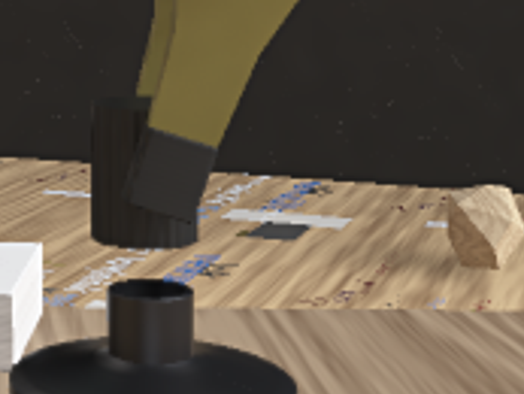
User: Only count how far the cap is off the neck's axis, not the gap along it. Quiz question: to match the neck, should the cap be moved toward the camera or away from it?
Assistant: Toward it
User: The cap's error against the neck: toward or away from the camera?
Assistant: Away
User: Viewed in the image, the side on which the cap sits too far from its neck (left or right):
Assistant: Left
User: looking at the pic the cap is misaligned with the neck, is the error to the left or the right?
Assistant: to the left
